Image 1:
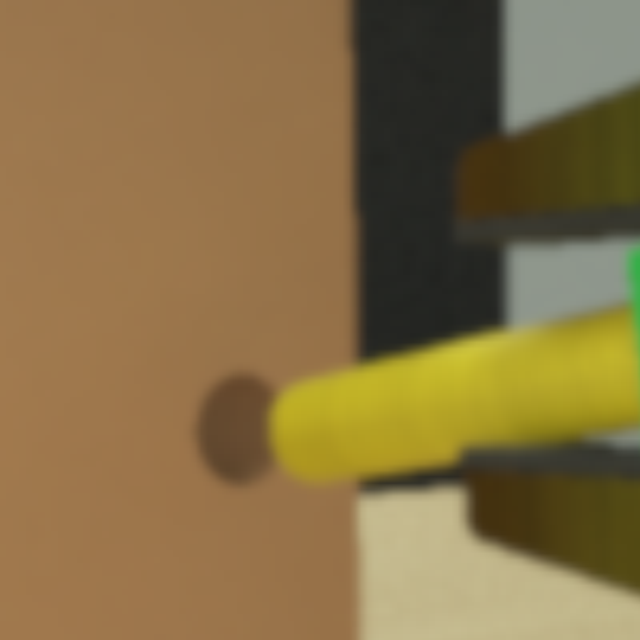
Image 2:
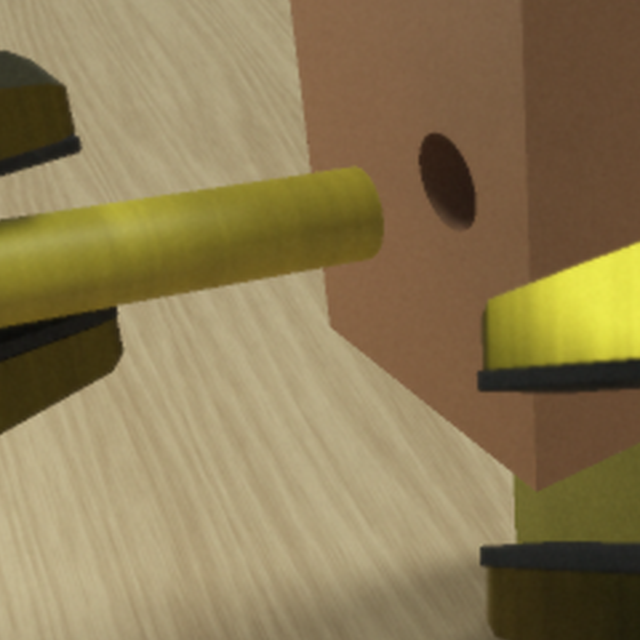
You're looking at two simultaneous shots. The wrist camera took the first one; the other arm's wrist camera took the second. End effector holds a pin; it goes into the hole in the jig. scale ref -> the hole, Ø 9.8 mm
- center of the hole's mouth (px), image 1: (242, 429)
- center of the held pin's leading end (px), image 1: (313, 432)
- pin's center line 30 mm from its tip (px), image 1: (566, 380)
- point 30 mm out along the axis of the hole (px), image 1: (486, 439)
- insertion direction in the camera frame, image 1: [-0.72, 0.00, 0.69]
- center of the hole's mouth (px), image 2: (447, 182)
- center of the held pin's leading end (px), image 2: (360, 213)
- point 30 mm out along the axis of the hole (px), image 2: (164, 283)
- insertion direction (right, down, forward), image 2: [0.80, -0.39, 0.46]
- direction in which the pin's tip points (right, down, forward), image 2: [0.82, -0.24, 0.51]
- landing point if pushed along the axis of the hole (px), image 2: (447, 182)
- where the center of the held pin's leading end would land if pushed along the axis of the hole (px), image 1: (242, 429)

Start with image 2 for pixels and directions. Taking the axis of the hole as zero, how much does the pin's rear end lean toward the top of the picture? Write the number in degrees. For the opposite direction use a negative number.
9

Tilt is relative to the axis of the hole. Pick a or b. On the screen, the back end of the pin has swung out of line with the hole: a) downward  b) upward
b

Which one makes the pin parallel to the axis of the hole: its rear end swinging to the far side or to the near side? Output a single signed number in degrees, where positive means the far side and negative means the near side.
2

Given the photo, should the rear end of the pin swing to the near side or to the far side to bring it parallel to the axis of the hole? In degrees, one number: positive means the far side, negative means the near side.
2

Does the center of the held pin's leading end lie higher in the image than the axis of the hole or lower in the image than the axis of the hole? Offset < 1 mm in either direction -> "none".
none

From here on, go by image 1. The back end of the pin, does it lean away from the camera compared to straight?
No
